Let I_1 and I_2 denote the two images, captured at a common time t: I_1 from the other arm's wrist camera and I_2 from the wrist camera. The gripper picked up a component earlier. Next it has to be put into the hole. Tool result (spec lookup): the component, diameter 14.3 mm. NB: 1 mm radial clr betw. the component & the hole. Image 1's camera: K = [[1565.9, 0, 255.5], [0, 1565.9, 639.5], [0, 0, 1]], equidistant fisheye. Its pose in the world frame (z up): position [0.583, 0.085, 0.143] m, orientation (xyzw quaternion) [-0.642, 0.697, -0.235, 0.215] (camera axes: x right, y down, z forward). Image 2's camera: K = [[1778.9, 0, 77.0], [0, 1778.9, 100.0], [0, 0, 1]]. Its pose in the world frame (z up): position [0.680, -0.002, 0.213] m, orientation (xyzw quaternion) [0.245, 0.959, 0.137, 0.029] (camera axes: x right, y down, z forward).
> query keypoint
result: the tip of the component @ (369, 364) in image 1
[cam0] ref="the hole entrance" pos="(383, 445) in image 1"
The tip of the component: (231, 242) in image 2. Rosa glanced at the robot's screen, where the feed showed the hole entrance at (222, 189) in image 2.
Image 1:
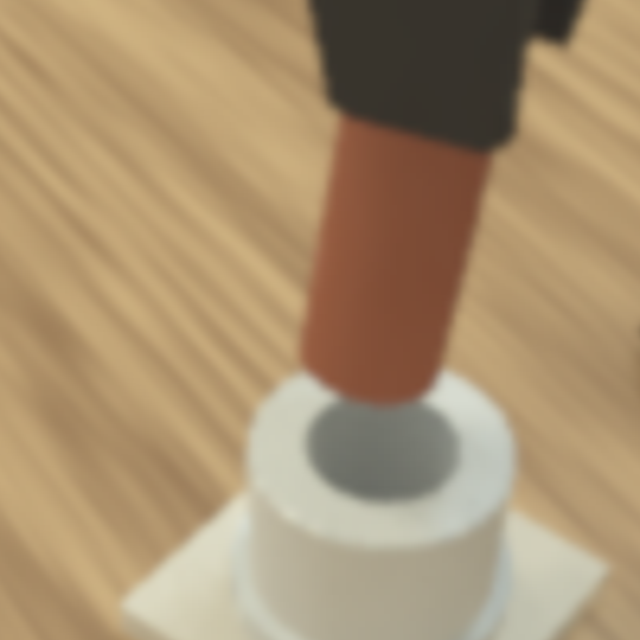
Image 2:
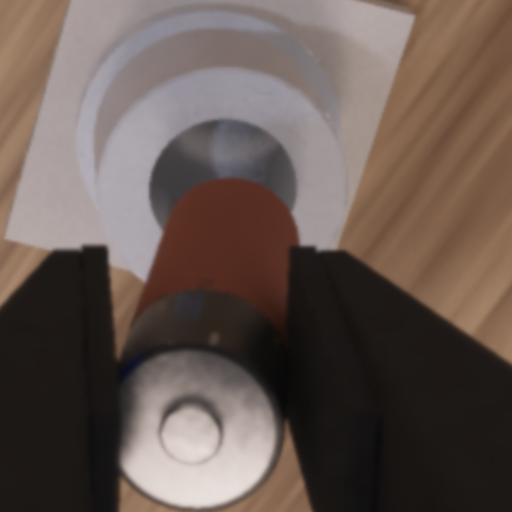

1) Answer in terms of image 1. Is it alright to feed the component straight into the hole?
No. Tilt the component's tail end 6° left and 8° towards the camera, pivoting on its tip. Move the component 2.1 mm right. Then slide it straight in.
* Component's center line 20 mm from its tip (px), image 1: (405, 189)
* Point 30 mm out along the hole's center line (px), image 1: (403, 213)
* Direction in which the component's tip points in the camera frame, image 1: [-0.12, 0.69, 0.71]
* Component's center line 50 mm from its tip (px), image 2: (191, 429)
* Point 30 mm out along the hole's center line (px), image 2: (251, 293)
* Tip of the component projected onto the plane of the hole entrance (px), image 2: (222, 208)
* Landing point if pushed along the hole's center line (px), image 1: (363, 438)
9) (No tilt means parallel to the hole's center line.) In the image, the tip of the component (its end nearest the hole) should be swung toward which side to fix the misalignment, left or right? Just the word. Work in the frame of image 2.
left
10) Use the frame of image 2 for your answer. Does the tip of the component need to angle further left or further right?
Further left
